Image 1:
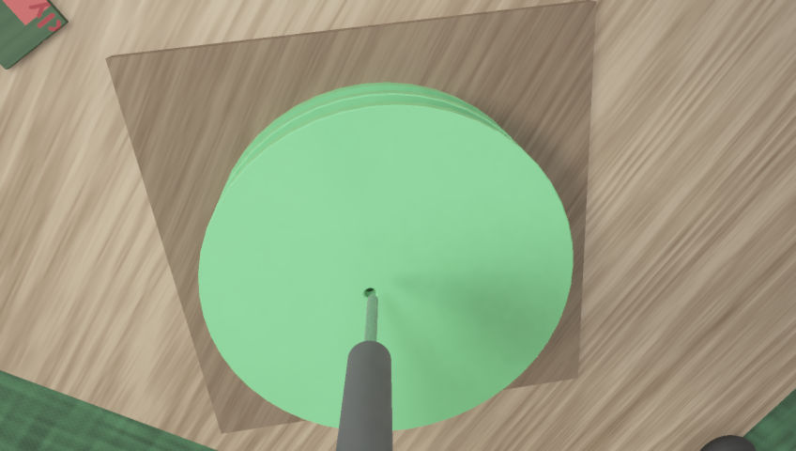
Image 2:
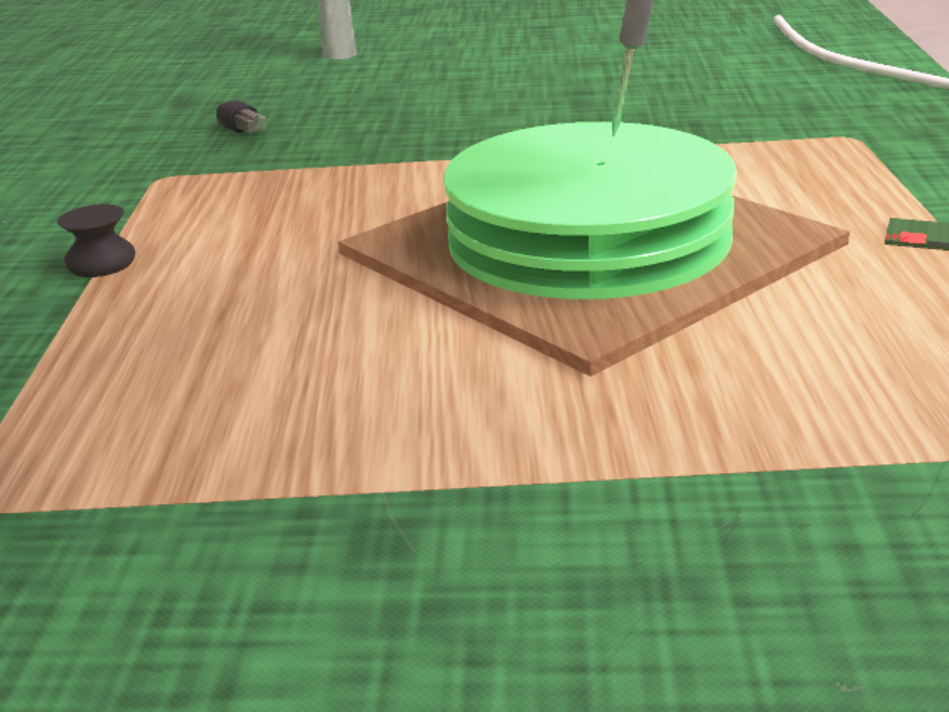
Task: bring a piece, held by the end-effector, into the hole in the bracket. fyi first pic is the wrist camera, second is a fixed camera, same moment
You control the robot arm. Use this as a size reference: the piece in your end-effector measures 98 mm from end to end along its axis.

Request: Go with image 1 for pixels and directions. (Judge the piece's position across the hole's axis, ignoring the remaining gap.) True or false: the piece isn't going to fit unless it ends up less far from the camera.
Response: False

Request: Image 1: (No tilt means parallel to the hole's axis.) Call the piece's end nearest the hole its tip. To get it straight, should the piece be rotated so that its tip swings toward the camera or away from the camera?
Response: Toward the camera

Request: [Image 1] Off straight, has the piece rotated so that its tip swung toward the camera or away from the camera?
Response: Away from the camera

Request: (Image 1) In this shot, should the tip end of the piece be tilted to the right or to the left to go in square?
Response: It should be tilted to the left.
